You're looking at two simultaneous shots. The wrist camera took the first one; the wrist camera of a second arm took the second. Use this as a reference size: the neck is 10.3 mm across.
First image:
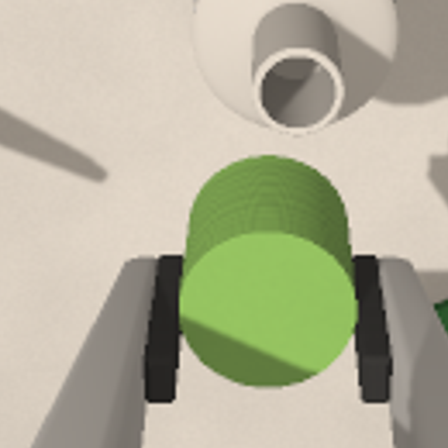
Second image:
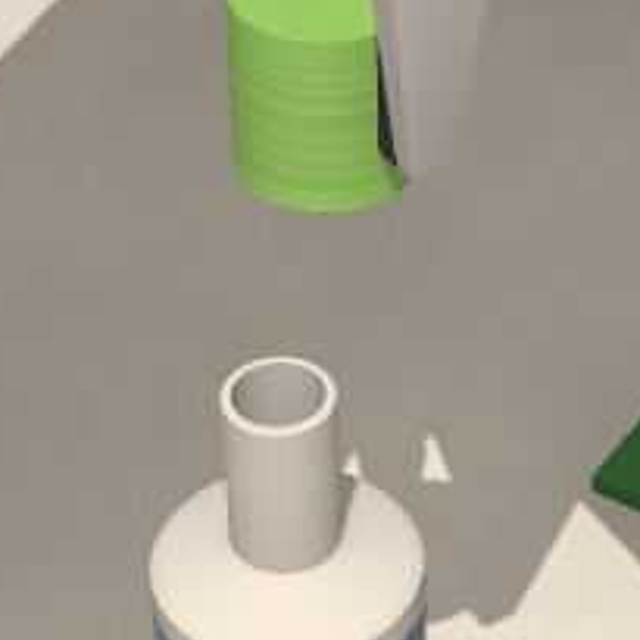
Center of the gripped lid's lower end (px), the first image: (268, 227)
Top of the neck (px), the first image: (297, 92)
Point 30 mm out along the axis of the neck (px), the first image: (303, 204)
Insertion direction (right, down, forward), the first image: [0.00, -0.42, 0.91]
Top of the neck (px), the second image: (278, 394)
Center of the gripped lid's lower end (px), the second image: (327, 157)
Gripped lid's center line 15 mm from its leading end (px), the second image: (324, 3)
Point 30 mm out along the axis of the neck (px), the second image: (262, 118)
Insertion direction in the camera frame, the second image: [-0.01, 0.76, 0.65]
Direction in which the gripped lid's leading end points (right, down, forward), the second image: [-0.02, 0.76, 0.65]
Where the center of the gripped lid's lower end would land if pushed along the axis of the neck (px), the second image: (336, 399)
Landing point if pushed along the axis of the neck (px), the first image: (268, 126)
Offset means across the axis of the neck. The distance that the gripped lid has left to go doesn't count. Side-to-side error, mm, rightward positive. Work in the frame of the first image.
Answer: -3.4 mm
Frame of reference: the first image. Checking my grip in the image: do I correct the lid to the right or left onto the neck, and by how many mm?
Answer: Right, 3.4 mm
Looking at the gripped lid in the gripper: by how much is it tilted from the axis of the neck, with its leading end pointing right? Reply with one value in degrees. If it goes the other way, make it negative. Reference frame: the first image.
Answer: 0
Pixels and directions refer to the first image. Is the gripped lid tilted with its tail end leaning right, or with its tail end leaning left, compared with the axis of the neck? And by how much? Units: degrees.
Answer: 0°
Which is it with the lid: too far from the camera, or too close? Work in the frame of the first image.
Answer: Too far from the camera, 3.9 mm.
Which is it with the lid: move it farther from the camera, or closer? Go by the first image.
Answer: Move it closer to the camera, 3.9 mm.
